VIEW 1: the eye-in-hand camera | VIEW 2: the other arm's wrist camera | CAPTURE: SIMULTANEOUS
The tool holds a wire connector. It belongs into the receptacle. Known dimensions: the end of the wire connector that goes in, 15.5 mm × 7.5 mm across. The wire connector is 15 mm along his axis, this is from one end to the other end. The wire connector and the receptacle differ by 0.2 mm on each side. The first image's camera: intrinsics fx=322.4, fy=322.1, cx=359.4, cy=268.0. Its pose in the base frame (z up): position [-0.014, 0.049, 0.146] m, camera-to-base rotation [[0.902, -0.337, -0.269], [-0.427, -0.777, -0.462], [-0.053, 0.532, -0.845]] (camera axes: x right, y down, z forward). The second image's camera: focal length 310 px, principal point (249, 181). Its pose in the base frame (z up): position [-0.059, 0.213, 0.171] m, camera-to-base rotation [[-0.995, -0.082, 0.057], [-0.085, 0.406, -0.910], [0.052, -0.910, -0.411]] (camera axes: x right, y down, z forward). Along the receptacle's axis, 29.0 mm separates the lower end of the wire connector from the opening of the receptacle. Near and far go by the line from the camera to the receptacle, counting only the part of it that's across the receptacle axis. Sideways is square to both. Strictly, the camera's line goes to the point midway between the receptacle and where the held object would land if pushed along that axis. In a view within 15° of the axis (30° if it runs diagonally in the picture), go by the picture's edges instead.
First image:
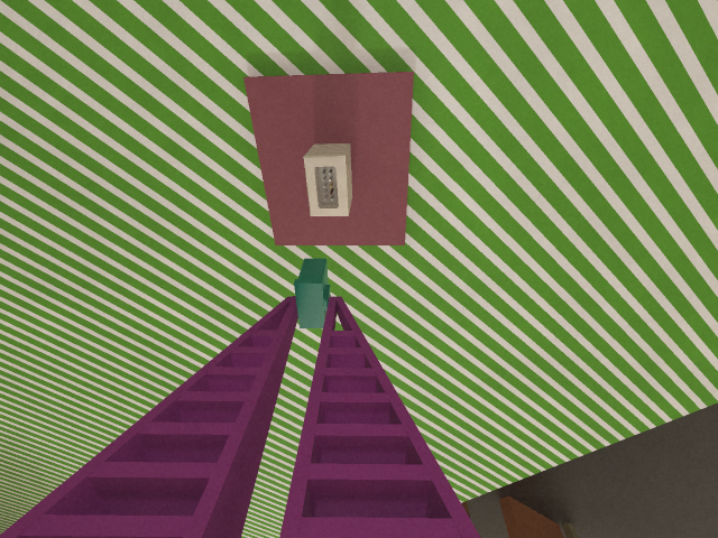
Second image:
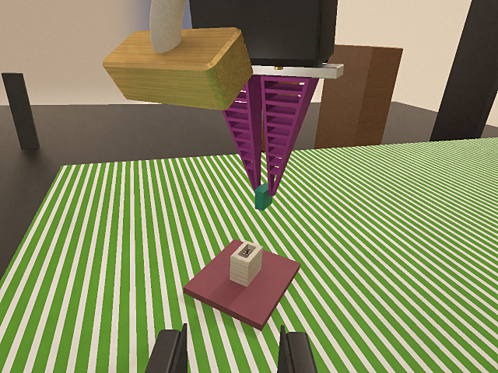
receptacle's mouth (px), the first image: (326, 188)
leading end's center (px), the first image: (316, 277)
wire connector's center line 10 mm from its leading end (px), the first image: (312, 295)
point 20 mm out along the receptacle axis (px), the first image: (318, 208)
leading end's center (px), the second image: (263, 205)
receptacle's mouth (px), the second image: (247, 250)
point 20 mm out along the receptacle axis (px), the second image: (248, 228)
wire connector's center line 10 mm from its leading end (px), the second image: (263, 194)
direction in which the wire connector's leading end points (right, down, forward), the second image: [-0.01, 0.92, 0.39]
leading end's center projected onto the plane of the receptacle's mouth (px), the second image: (261, 237)
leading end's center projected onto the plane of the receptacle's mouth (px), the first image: (328, 238)
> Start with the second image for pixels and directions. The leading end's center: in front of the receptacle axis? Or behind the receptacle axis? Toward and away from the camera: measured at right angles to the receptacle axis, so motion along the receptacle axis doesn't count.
behind
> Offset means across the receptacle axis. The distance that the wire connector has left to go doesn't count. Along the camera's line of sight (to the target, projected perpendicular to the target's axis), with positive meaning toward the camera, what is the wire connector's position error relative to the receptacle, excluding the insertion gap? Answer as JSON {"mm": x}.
{"mm": -19}
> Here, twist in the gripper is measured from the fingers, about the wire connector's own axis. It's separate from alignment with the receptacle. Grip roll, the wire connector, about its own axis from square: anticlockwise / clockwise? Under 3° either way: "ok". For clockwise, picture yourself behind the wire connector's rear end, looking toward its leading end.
ok
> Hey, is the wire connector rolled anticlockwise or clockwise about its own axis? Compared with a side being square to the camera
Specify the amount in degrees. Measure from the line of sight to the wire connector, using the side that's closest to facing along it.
27° clockwise
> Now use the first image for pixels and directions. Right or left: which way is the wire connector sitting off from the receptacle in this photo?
right
